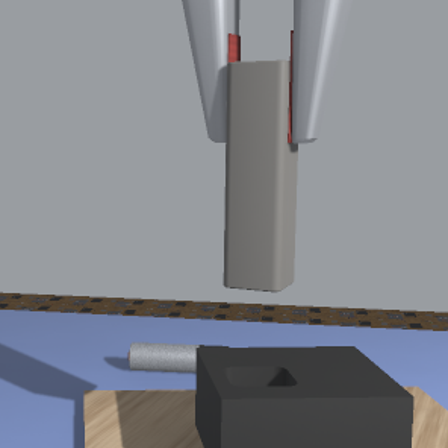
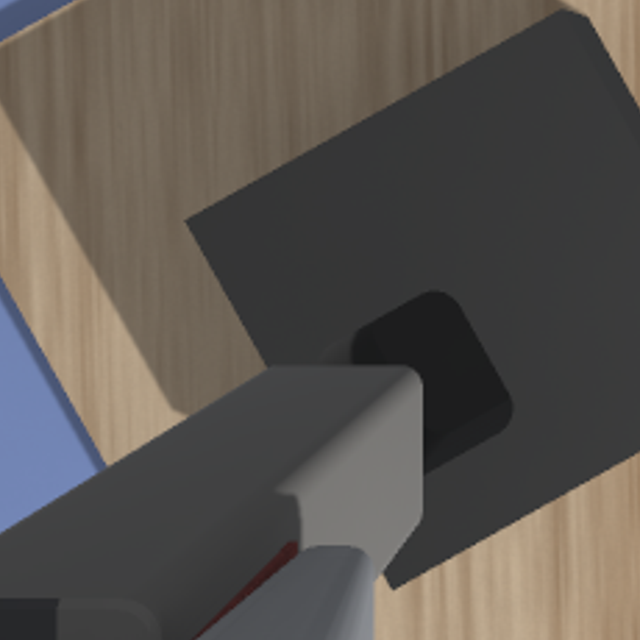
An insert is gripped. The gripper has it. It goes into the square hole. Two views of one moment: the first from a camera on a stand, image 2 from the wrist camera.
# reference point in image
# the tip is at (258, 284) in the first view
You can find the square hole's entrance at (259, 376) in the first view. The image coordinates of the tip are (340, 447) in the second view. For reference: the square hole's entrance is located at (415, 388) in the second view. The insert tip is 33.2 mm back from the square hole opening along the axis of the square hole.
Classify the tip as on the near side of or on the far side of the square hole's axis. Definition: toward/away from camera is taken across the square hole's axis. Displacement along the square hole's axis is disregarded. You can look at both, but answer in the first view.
far side
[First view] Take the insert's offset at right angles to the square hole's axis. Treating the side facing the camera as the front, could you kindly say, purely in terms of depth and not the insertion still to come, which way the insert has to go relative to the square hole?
Toward the front
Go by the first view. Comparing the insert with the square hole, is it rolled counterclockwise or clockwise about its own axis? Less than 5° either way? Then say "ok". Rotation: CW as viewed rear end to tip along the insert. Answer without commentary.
clockwise
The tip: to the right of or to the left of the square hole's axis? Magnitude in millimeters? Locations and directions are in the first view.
1.0 mm left
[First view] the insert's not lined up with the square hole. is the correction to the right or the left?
to the right
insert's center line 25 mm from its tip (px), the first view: (260, 214)
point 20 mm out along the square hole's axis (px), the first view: (260, 321)
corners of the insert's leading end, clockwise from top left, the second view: (261, 368), (419, 368), (419, 526), (261, 526)
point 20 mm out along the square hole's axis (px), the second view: (378, 423)
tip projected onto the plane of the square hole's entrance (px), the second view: (407, 386)
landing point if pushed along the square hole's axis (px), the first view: (256, 375)
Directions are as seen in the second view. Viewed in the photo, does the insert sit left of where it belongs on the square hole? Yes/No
Yes
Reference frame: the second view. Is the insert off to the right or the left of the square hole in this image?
The left
